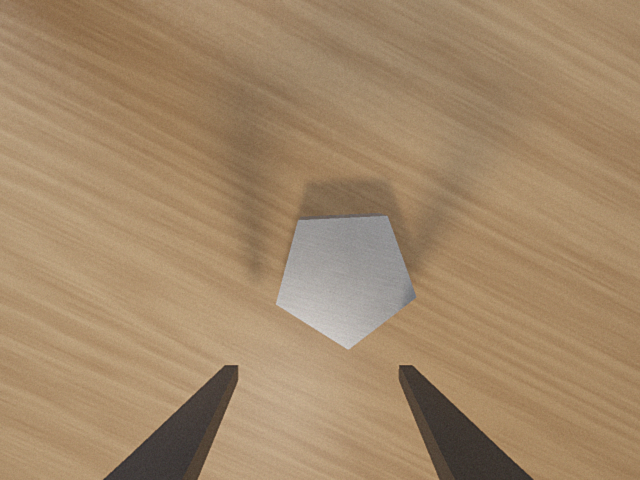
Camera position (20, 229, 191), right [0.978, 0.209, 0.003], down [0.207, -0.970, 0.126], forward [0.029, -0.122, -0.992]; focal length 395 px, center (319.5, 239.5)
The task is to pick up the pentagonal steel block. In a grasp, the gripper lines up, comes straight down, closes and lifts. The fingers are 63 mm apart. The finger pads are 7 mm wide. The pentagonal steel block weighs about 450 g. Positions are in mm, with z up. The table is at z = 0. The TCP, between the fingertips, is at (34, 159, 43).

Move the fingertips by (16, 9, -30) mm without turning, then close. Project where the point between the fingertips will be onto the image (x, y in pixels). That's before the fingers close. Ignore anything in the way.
(356, 331)

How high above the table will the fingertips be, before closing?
14 mm

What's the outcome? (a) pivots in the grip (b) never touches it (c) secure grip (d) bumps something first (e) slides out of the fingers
e

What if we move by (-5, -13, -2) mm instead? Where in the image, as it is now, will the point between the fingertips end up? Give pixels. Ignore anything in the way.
(298, 396)

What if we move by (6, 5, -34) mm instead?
(332, 331)

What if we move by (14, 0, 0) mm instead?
(353, 378)

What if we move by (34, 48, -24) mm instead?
(416, 260)
